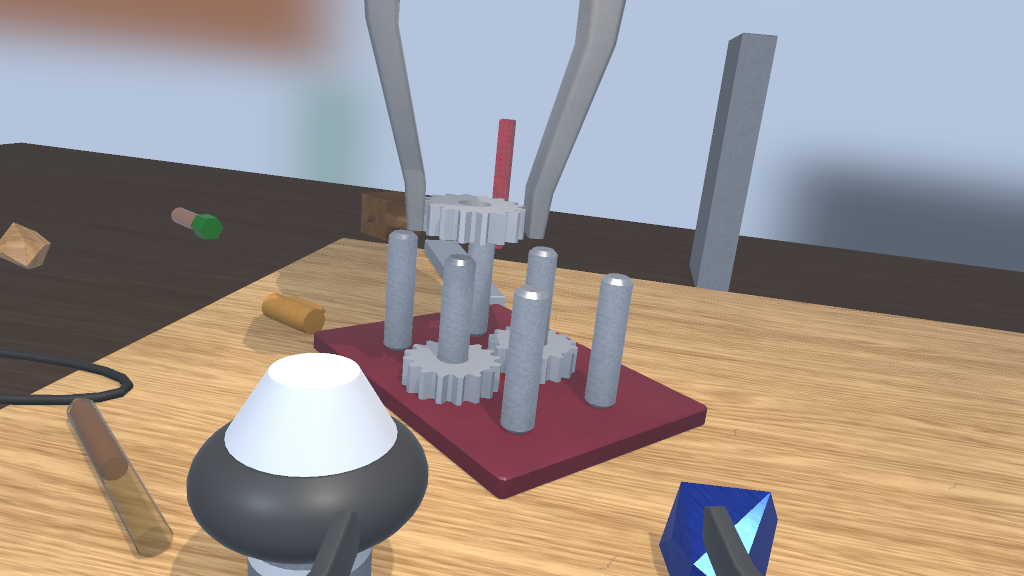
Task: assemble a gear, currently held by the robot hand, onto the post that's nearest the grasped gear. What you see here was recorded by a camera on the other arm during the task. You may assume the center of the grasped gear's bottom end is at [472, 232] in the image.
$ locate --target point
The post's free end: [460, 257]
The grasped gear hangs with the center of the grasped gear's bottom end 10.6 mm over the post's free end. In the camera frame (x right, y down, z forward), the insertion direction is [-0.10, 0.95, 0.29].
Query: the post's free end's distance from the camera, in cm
29.3 cm
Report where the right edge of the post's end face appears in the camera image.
[471, 258]
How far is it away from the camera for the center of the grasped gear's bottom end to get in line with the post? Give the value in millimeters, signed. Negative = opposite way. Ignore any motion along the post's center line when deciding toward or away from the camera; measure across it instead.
-0.5
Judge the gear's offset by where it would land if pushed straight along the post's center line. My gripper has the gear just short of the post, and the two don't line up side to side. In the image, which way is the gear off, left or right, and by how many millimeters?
Right, 3.9 mm
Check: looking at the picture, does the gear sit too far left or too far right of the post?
Too far right
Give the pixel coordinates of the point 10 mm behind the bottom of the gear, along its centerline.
[474, 208]
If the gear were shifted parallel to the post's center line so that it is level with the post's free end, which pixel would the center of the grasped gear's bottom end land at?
[470, 257]
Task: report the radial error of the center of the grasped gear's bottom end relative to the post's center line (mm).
4.0 mm
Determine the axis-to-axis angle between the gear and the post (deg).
0.0°
